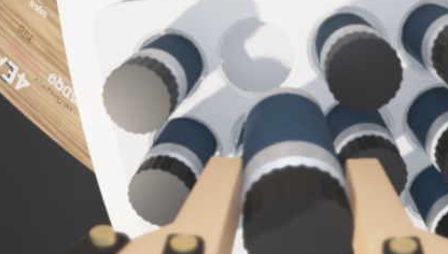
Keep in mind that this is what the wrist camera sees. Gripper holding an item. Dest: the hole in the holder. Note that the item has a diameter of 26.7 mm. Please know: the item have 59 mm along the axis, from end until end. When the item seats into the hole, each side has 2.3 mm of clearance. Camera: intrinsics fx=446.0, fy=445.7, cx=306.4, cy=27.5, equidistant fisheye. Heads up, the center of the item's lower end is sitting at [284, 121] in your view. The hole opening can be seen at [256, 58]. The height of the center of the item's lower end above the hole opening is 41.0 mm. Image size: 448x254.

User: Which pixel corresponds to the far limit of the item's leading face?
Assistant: [279, 149]
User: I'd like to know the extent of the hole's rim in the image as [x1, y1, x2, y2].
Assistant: [219, 21, 294, 94]
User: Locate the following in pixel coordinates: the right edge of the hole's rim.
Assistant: [293, 64]
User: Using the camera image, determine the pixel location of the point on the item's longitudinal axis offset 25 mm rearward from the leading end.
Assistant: [289, 160]
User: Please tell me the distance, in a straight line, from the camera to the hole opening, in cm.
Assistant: 18.6 cm
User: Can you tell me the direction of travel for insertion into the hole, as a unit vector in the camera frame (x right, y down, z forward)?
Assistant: [-0.04, -0.16, 0.99]
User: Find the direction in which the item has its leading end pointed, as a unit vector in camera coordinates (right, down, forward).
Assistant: [-0.10, -0.26, 0.96]
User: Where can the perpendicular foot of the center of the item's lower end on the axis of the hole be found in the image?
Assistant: [247, 87]
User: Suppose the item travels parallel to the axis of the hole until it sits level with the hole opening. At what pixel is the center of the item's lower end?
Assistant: [285, 85]
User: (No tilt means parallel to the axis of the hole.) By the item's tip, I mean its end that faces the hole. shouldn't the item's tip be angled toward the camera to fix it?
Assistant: no
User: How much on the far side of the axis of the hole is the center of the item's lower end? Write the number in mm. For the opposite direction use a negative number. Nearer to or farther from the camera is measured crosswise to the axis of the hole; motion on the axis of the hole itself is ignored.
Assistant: 9.7
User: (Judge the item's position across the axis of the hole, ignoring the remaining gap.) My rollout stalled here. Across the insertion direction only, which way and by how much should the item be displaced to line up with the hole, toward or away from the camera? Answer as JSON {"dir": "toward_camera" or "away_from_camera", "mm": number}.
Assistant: {"dir": "toward_camera", "mm": 9.7}
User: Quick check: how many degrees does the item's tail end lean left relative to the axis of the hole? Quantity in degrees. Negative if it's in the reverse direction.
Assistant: -5
